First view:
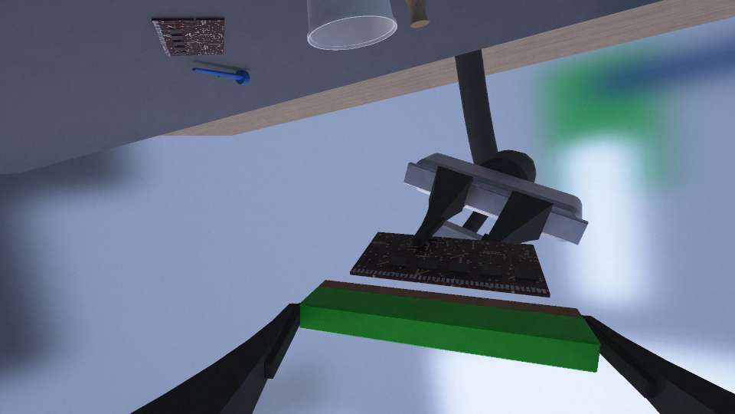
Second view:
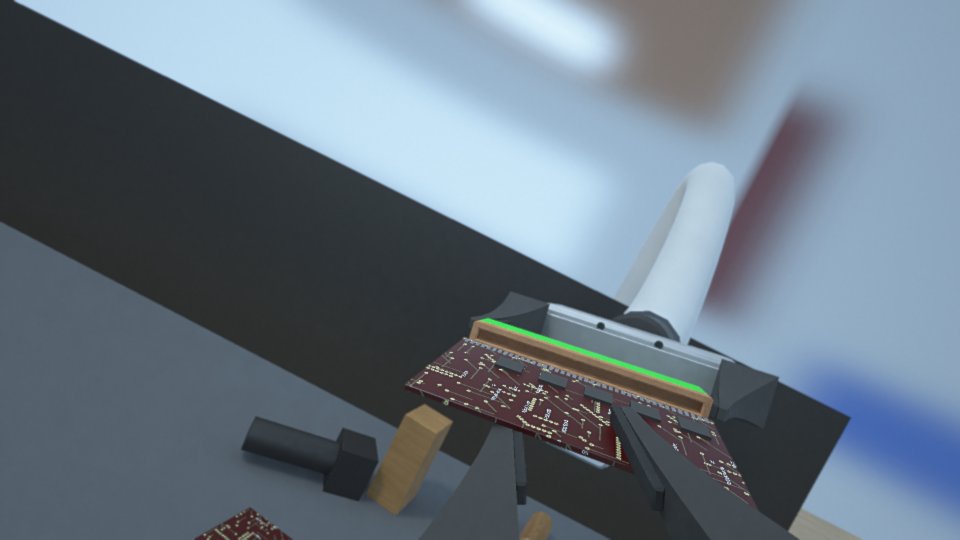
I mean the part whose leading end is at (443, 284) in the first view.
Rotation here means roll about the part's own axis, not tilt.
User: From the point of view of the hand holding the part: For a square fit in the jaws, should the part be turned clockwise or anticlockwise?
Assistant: Anticlockwise
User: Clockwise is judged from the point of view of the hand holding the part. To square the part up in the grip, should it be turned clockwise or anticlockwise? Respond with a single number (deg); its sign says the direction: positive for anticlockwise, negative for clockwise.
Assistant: 14
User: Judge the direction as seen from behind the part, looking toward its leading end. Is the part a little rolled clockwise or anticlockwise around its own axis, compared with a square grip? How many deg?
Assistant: 14° clockwise
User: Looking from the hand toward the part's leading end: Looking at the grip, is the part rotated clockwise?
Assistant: Yes
